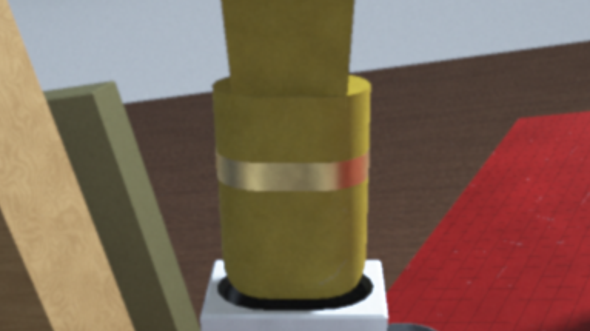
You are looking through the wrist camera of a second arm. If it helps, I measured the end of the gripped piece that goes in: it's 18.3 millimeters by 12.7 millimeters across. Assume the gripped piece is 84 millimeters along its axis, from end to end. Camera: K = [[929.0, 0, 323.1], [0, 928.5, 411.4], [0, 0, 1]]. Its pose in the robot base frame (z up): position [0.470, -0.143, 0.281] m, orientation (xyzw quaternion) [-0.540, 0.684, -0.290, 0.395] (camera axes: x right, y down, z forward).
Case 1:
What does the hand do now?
It's lined up and straight, so guide it straight in.

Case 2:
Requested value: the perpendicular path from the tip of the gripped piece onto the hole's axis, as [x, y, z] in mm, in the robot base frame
[-0.1, -0.1, 0.0]

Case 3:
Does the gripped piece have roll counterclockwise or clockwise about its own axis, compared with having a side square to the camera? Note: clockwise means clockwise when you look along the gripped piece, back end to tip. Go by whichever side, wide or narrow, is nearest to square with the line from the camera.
clockwise

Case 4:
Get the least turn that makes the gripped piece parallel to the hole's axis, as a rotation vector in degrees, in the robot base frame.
[0, 0, 0]
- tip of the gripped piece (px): [294, 280]
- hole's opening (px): [295, 286]
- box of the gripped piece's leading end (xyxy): [232, 263, 356, 298]
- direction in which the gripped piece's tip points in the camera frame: [0.00, 0.85, 0.53]
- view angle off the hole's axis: 66°
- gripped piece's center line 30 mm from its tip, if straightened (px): [290, 35]
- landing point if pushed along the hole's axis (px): [294, 285]
